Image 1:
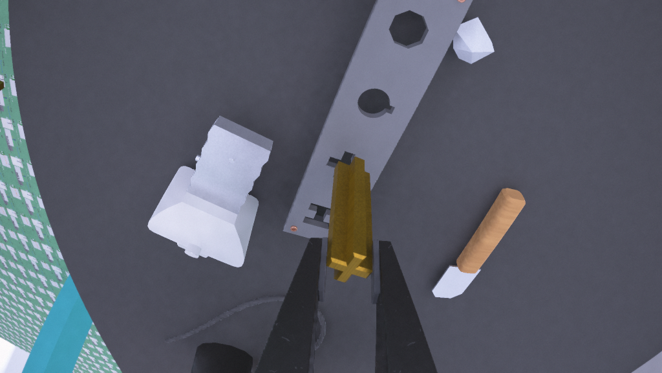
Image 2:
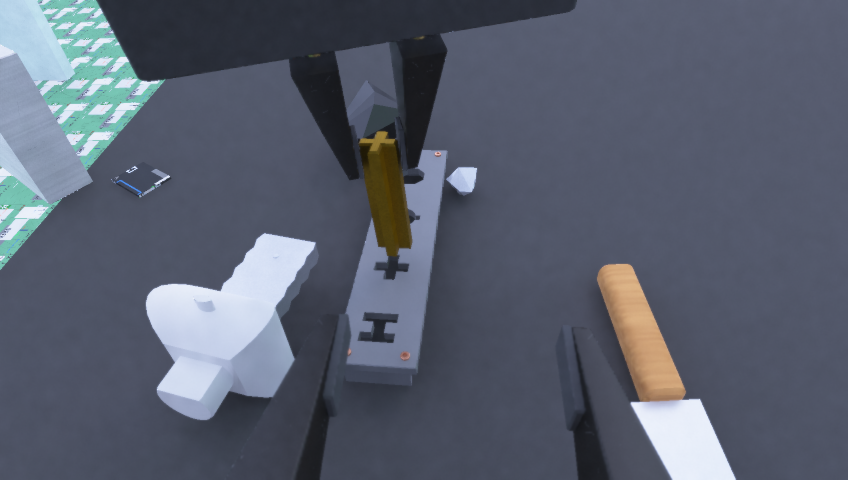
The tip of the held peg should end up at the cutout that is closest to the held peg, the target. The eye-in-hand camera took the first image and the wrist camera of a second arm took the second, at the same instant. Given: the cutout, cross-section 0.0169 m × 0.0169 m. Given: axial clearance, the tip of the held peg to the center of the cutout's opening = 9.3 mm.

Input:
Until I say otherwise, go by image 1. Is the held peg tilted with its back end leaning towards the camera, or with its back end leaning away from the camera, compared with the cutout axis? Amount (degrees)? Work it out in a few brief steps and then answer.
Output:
Leading end at x=352, y=169
50 mm back along its center line: x=350, y=247
If it were straight, that would be at x=355, y=248
The difference has a component of 1.4 px towards the camera
At about 1.78 px/mm, that's 1.4 / 1.78 = 0.8 mm
Its back end leans asin(0.8 / 50) = 1° that way, so its leading end points away from the camera
Final answer: 1° towards
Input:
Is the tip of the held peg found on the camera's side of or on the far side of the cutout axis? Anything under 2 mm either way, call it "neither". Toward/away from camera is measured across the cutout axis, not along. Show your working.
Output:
Image 1: leading end at x=352, y=169, cutout at x=343, y=166
Image 2: leading end at x=395, y=245, cutout at x=391, y=266
Let g be the gap along the axis, d the offset away from image 1's camera, and s the offset to the right in image 1
s ≈ 4.0 mm
In image 1 it looks 1.8 mm out along the axis: 0.58 g + 0.82 d - 0.02 s = 1.8
In image 2 it looks 9.9 mm out along the axis: 0.69 g - 0.71 d + 0.11 s = 9.9
Solving: g = 9.3 mm, d = -4.3 mm
Final answer: camera's side
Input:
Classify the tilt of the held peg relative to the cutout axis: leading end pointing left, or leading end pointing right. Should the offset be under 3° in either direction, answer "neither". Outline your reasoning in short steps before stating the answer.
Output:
Leading end at x=352, y=169
50 mm back along its center line: x=350, y=247
If it were straight, that would be at x=355, y=248
The difference has a component of 5.2 px left
At about 2.7 px/mm, that's 5.2 / 2.7 = 1.9 mm
Its back end leans asin(1.9 / 50) = 2° that way, so its leading end points right
Final answer: neither
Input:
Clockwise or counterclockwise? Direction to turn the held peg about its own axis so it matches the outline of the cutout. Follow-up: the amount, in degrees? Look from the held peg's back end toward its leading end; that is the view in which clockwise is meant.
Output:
3° counterclockwise
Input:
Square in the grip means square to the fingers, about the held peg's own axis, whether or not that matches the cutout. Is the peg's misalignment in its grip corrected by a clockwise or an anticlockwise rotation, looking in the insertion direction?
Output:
Anticlockwise
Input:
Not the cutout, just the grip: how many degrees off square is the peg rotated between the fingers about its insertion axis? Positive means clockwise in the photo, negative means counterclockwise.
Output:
22°
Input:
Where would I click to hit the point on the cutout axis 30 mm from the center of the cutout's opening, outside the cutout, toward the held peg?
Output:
x=344, y=205
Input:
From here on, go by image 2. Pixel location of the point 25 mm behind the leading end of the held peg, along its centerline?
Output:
x=388, y=207
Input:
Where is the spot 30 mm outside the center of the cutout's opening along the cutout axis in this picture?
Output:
x=385, y=221
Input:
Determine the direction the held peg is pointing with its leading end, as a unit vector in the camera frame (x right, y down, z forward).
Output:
[0.09, 0.73, 0.68]
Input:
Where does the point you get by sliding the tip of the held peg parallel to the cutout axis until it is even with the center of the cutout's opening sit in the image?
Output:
x=397, y=258
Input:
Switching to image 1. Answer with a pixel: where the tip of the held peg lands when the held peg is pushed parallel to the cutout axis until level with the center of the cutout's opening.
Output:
x=351, y=159
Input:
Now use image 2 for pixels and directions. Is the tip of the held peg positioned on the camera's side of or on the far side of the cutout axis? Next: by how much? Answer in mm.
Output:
4.9 mm to the far side
